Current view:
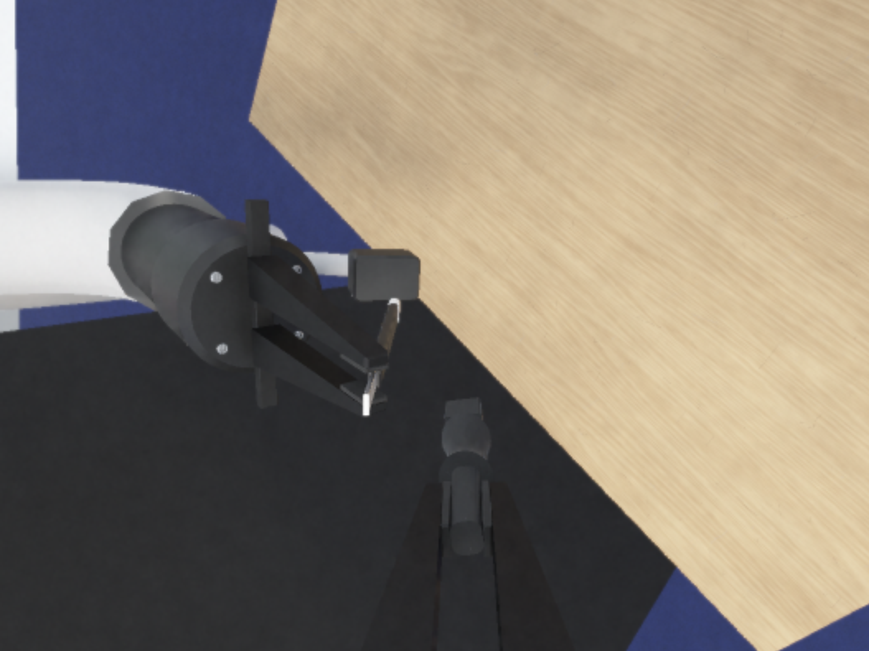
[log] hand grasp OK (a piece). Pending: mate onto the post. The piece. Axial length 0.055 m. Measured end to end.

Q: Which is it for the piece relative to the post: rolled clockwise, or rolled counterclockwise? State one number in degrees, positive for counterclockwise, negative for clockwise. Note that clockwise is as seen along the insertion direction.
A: 12

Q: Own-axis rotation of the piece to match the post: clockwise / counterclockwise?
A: clockwise

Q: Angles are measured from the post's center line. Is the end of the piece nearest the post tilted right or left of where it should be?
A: right

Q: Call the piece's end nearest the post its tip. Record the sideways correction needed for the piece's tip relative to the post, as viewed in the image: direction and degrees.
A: Left, 2°

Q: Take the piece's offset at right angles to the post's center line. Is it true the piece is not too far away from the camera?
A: No

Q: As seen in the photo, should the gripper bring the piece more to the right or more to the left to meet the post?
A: It should bring it more to the left.

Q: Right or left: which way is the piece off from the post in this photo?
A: It's off to the right.
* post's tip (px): [366, 404]
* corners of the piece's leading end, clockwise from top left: [445, 400], [480, 396], [486, 442], [452, 446]
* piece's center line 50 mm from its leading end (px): [466, 522]
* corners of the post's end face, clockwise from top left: [363, 394], [368, 394], [368, 415], [363, 415]
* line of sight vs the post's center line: 28°
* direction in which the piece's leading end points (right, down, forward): [-0.01, -0.34, 0.94]
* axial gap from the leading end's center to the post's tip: 0.5 mm
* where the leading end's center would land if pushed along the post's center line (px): [466, 421]
